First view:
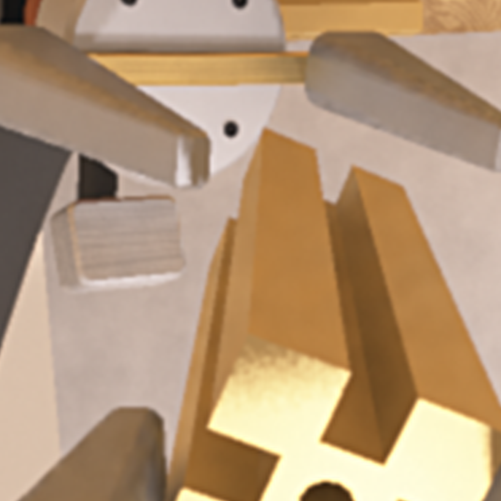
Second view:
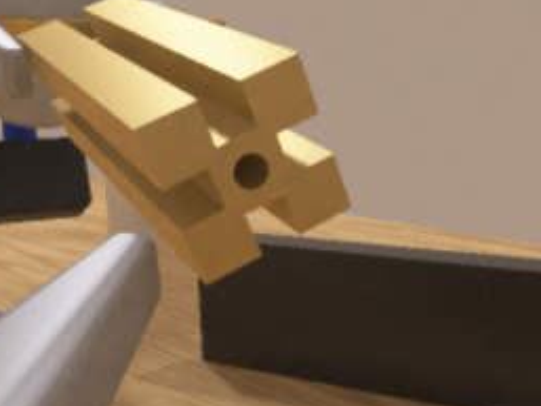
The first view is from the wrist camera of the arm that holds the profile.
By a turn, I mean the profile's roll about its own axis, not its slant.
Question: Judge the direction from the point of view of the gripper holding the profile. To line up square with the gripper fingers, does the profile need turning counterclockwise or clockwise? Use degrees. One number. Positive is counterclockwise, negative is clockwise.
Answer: +22

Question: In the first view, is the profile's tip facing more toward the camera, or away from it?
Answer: away

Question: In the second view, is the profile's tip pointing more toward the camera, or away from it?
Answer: toward
